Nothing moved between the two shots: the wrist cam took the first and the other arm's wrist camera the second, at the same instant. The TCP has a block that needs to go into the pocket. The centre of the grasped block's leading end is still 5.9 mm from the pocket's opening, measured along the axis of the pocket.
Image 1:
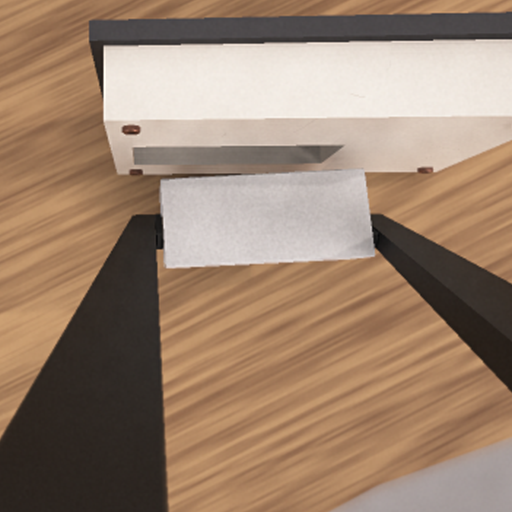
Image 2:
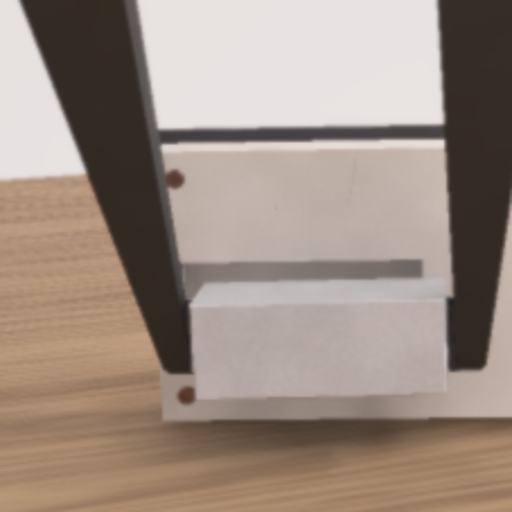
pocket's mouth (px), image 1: (232, 155)
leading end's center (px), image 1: (254, 179)
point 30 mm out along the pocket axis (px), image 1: (236, 275)
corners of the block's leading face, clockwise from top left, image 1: (160, 178), (364, 167), (339, 180), (159, 190)
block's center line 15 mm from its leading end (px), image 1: (260, 238)
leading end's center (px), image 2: (327, 325)
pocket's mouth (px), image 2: (302, 310)
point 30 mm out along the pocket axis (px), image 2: (280, 342)
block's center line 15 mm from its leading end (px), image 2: (321, 342)
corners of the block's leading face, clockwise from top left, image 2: (205, 282), (445, 277), (447, 367), (210, 372)
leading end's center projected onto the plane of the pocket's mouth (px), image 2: (330, 319)
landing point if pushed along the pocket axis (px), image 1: (253, 157)
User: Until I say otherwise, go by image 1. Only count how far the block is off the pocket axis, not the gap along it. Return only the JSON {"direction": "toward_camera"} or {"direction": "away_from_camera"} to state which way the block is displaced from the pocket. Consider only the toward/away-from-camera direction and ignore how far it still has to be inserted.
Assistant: {"direction": "away_from_camera"}
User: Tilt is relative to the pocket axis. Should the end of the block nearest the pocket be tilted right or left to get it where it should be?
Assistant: right
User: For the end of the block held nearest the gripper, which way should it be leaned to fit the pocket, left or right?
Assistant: left
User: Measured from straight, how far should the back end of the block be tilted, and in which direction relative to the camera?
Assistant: 2°, toward the camera
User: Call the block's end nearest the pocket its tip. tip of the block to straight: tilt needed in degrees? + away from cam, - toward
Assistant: +2°
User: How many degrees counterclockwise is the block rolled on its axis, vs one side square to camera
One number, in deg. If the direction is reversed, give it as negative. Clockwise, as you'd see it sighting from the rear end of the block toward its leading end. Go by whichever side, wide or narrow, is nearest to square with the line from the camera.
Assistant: -11
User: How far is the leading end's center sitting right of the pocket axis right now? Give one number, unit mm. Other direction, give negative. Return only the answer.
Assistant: 5.5
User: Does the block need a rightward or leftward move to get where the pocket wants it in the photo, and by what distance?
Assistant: Leftward, 5.5 mm
